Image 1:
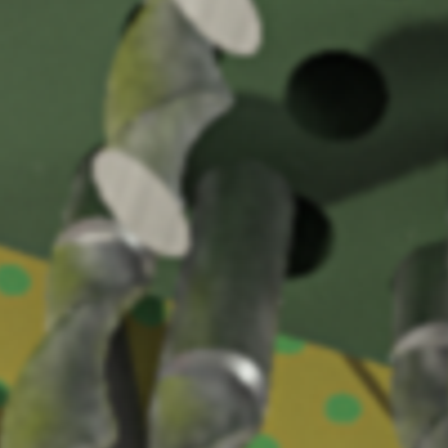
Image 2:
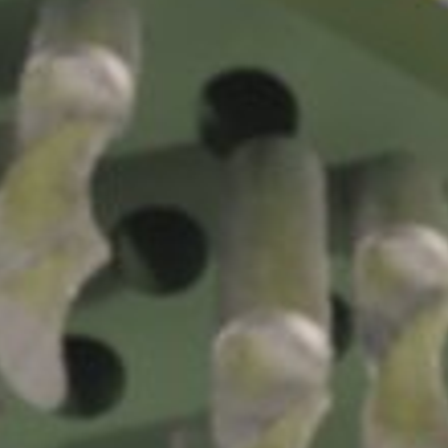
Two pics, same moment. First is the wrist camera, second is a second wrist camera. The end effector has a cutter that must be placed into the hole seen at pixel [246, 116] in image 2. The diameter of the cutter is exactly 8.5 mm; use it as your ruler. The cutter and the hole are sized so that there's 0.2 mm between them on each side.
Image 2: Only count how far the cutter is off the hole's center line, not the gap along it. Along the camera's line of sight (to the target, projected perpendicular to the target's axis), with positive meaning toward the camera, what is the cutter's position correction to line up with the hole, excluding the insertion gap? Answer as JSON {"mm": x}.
{"mm": 5.0}

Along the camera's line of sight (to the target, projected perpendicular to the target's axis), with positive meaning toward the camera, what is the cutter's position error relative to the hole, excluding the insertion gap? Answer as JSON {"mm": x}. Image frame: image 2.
{"mm": -5.0}

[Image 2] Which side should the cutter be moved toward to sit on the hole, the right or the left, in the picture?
left
